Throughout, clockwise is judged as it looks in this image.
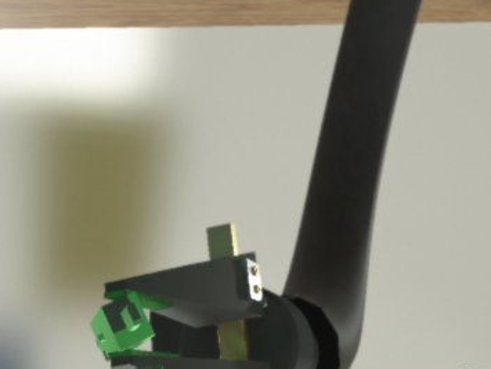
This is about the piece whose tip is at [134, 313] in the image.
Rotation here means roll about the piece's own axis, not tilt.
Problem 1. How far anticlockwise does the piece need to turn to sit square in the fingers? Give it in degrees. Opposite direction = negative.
-20
